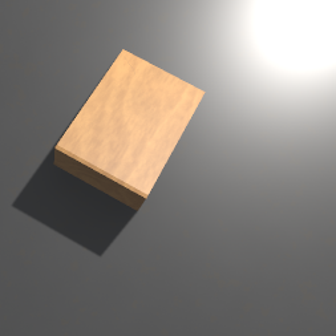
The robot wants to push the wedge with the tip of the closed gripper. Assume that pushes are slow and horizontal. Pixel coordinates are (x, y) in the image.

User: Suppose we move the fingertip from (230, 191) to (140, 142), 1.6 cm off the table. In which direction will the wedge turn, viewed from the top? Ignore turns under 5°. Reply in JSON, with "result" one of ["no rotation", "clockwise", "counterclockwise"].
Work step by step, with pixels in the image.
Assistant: In the image, it goes mostly left.
The center of mass is at (123, 138). Projected to the push's height, it's at (124, 134).
The push's line passes through the center of mass.
Pushing left, through the center of mass, slides it with almost no turn.
Answer: {"result": "no rotation"}
